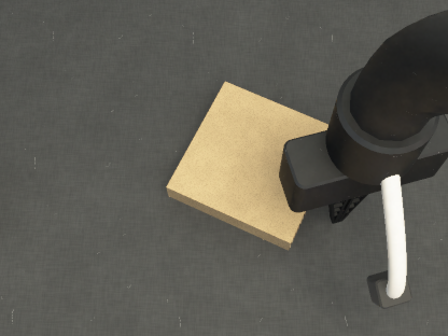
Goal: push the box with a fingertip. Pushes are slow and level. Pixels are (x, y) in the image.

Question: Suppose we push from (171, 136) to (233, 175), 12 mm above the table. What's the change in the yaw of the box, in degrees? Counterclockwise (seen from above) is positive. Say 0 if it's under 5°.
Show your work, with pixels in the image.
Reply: In the image, it goes mostly right.
The center of mass is at (255, 163).
The push's line passes below the center of mass.
Pushing right, below the center of mass, turns it counterclockwise.
Answer: 16
